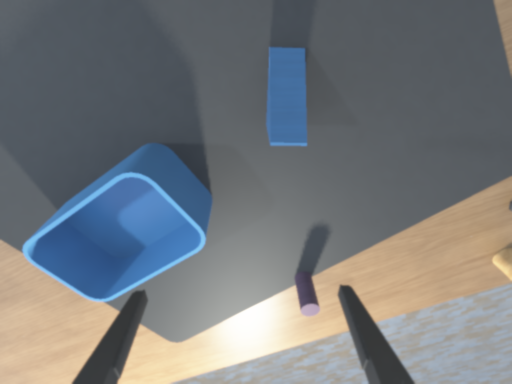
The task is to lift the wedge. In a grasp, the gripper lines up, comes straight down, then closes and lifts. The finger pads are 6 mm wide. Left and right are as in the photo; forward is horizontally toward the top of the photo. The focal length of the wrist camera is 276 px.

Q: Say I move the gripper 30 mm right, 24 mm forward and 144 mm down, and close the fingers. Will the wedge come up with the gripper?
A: Yes

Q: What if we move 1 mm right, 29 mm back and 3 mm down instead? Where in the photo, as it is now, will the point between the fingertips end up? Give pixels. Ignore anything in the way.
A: [248, 332]

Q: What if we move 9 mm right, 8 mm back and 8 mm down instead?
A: [267, 287]

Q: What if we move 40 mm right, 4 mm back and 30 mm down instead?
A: [330, 241]

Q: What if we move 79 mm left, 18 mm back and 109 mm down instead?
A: [135, 186]
